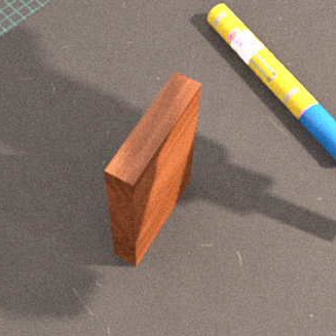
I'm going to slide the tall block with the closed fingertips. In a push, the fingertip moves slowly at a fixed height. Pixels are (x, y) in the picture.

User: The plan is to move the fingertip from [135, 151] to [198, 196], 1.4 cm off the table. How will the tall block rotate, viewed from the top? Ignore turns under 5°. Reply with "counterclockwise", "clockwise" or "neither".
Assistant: clockwise
